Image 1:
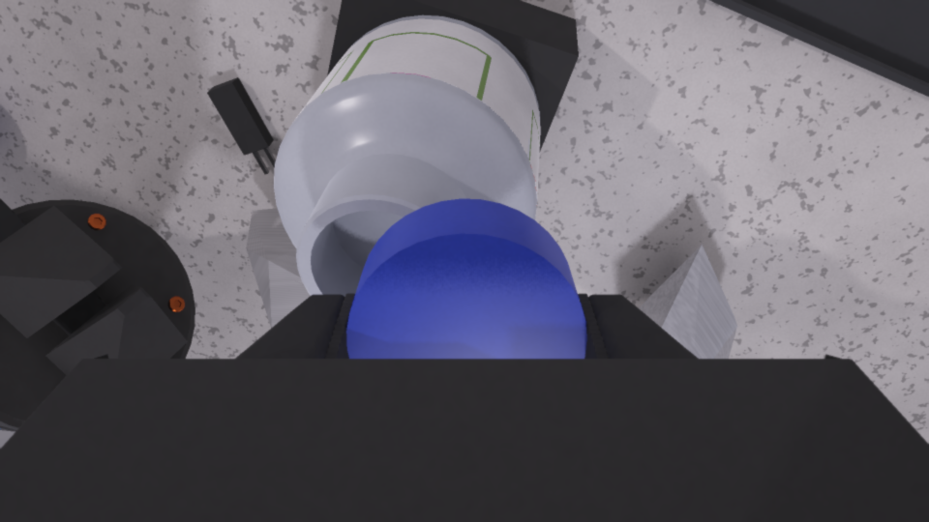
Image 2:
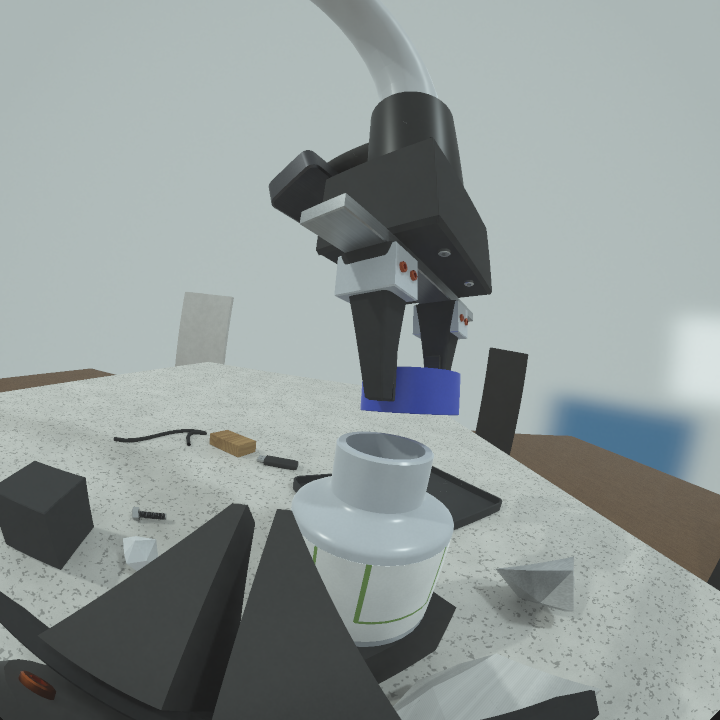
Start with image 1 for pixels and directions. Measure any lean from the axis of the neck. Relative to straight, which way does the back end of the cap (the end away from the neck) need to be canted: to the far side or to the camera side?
Far side

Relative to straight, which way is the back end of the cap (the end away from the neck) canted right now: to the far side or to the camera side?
Camera side

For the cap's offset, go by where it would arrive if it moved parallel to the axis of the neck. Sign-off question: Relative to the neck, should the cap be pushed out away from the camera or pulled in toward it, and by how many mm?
Out away from the camera, 7 mm

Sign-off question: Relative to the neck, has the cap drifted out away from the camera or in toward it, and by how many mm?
In toward the camera, 7 mm

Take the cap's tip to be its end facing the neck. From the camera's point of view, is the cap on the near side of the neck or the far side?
The near side.

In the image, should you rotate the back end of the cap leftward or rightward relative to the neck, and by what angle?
Leftward, 3°

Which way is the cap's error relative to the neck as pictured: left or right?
Right
